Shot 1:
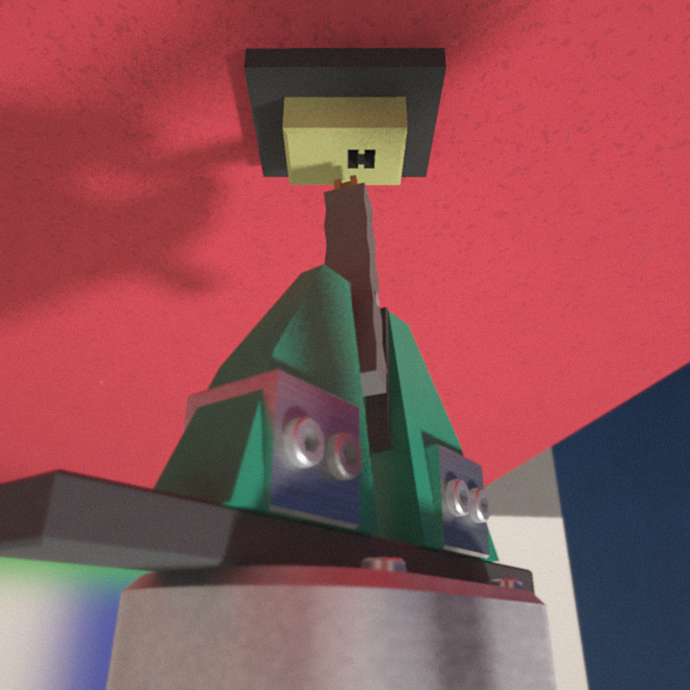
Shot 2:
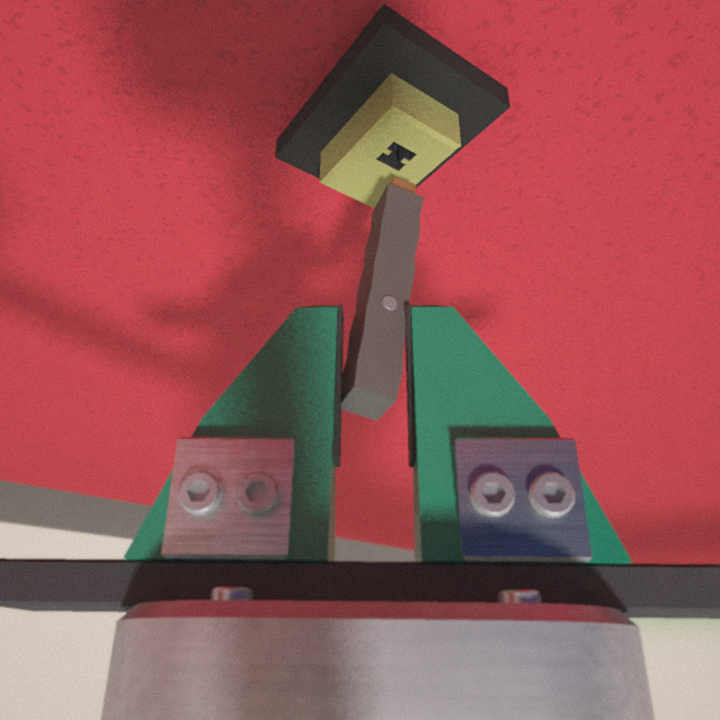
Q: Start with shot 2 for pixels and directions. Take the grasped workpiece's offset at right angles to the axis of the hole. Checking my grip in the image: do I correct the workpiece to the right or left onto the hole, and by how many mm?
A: Left, 0.6 mm
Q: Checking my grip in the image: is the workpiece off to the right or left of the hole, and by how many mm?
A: Right, 0.6 mm
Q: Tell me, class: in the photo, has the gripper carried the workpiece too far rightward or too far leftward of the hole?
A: It has carried it too far rightward.
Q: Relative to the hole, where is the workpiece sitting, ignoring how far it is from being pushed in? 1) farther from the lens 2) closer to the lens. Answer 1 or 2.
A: 1
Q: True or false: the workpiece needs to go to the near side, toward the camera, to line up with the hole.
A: True
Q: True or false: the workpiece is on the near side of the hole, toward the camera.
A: False
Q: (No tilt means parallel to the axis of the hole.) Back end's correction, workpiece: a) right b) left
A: a
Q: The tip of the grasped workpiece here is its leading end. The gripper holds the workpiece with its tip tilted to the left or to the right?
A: The tip is tilted to the right.
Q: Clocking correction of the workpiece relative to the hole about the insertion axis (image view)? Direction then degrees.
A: CW 15 deg
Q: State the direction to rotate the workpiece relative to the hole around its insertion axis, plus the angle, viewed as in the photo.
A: clockwise, 15°
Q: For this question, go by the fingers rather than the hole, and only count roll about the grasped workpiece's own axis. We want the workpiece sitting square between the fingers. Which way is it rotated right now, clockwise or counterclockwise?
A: Right now it's rotated clockwise, by 22°.
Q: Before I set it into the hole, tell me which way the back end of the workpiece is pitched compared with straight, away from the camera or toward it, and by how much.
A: Toward the camera by 8°
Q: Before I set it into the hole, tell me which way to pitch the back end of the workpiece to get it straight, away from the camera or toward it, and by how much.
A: Away from the camera by 8°
